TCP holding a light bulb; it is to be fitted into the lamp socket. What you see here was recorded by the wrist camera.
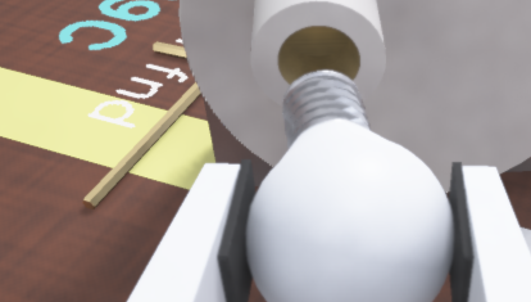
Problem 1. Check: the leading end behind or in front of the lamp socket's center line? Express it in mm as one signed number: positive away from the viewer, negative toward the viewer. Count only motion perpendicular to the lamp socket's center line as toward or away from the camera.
0

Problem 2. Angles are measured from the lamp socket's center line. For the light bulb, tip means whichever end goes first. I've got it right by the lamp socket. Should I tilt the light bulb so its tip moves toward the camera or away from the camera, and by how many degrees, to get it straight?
Tip away from the camera, 2°

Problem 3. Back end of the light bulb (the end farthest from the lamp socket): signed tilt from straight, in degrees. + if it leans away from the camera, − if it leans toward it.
2°

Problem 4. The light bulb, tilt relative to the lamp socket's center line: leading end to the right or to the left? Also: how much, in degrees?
6° left

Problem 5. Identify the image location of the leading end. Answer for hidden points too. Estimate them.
(321, 101)

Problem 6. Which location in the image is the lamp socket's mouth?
(319, 61)

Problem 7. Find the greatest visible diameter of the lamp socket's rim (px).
83

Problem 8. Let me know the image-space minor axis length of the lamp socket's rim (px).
70

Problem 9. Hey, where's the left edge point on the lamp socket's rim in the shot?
(277, 63)

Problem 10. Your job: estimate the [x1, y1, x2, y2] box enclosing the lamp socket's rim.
[277, 25, 360, 95]

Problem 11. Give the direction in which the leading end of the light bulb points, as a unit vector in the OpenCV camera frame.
[-0.24, -0.68, 0.69]

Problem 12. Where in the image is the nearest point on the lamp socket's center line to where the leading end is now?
(321, 100)

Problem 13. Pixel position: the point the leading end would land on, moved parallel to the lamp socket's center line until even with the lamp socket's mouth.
(319, 62)
